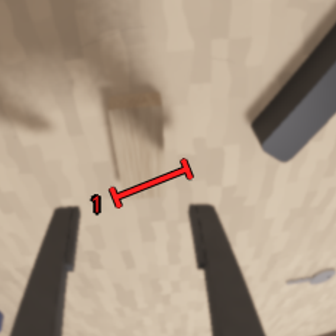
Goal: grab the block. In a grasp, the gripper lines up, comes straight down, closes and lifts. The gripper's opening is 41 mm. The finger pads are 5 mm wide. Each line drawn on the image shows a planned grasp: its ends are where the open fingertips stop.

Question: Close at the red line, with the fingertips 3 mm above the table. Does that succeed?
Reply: No
